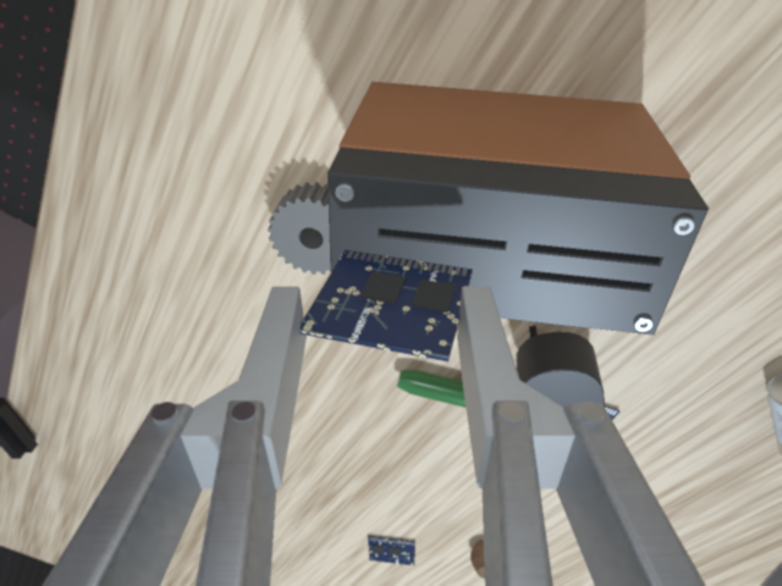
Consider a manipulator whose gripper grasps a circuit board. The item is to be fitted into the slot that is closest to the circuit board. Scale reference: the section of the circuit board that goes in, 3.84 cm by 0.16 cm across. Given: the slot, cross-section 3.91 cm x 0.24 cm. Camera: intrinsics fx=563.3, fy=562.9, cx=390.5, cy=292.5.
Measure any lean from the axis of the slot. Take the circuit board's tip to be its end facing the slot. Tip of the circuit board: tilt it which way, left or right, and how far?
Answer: 8° to the left
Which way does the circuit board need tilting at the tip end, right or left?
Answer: Left
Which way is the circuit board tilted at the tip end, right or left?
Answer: Right
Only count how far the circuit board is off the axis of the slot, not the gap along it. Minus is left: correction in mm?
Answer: 9 mm
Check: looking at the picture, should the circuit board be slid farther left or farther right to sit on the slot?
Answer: Farther right
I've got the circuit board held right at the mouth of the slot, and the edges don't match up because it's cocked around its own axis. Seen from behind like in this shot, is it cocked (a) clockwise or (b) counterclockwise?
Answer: b
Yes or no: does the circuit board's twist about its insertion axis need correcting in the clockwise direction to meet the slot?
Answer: Yes
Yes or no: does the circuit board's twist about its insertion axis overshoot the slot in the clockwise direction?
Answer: No
